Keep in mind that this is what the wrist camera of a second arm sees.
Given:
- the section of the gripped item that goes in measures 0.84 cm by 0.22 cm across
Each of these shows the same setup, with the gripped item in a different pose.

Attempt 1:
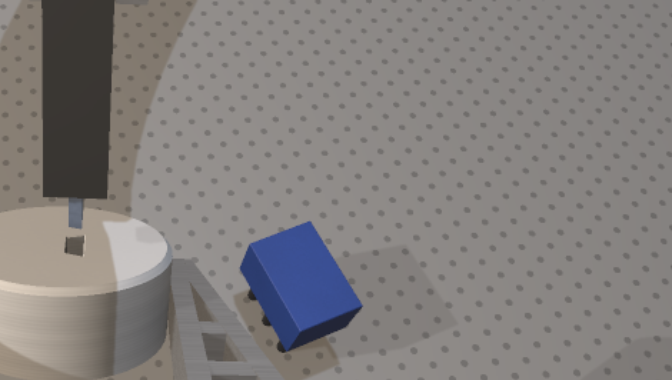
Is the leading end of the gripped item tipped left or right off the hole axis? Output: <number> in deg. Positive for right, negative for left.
0
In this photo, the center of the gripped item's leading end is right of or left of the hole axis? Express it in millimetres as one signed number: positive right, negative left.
0.1
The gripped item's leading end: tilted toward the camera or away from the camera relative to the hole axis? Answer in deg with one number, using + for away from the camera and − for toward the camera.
0
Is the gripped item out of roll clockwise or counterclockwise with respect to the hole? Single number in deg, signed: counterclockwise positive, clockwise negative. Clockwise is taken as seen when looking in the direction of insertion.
0

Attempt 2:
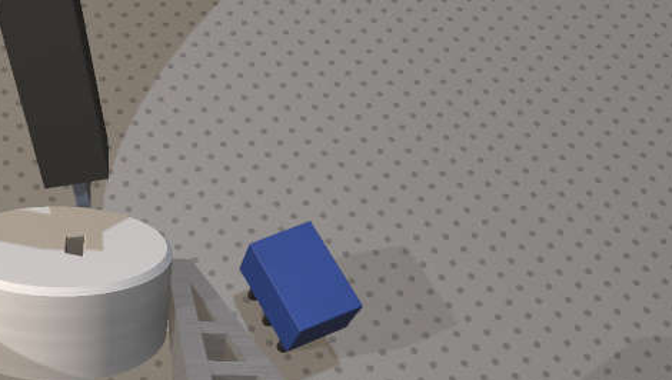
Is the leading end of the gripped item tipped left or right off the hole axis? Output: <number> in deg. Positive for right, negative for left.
12
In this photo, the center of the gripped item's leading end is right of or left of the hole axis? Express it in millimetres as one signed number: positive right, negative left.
1.5
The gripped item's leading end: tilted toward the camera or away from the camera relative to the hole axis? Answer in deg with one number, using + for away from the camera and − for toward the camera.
14
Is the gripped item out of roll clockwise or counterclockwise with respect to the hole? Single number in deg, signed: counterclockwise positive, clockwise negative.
-1

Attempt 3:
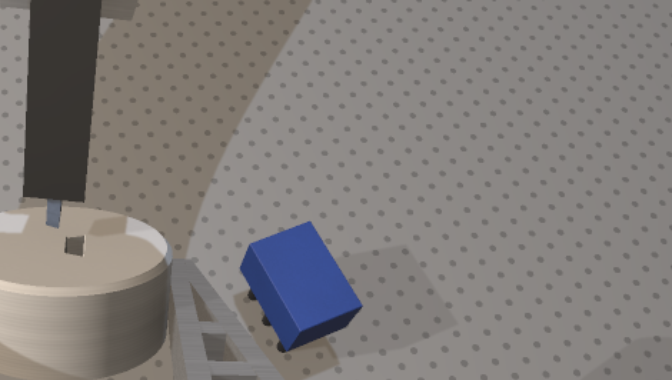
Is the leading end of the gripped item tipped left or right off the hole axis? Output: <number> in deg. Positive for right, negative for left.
-4
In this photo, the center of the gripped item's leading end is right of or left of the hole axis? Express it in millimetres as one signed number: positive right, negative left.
-3.6
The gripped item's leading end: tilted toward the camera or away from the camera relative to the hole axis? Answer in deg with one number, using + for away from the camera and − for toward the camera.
4
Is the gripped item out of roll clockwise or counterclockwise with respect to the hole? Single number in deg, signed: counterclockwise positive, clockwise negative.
0

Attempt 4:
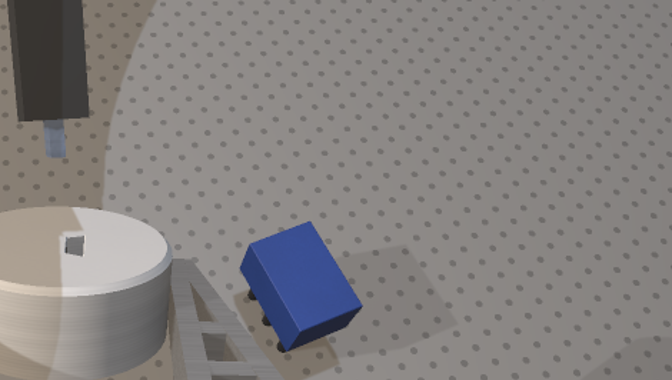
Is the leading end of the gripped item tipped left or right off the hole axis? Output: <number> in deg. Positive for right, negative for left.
5
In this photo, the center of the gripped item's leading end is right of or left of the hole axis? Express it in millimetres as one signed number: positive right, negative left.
-3.3
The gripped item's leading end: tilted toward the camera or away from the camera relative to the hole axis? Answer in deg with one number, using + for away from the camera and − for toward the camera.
-13
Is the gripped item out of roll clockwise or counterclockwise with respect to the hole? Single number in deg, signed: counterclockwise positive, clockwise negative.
12

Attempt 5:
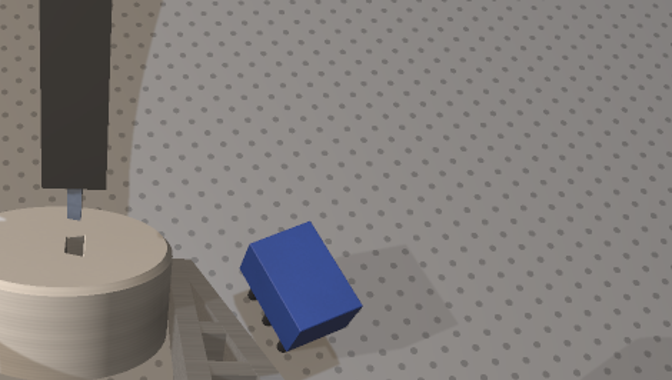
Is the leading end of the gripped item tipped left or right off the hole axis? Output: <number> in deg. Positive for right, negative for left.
0
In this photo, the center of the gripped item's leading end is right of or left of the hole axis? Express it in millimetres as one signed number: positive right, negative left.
-0.1
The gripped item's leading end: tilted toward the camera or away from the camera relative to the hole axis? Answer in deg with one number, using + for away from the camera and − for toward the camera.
0
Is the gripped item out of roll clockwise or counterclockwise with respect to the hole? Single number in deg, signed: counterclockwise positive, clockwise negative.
0

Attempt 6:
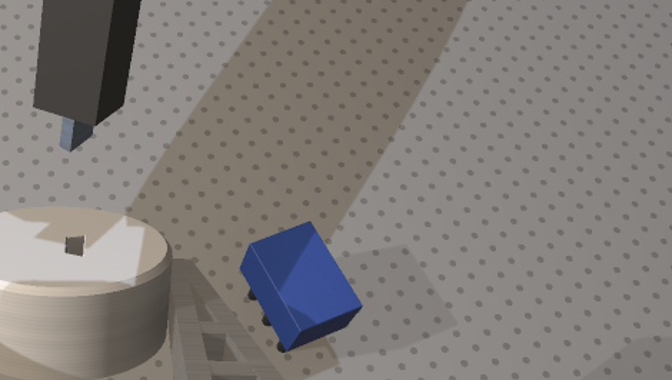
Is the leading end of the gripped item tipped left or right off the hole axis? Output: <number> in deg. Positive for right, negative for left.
-7
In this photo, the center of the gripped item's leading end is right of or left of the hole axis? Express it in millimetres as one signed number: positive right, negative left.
-0.2
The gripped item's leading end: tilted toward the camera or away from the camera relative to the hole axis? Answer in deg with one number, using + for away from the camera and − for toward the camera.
8
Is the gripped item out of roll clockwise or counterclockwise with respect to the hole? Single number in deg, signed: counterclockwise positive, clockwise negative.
-22
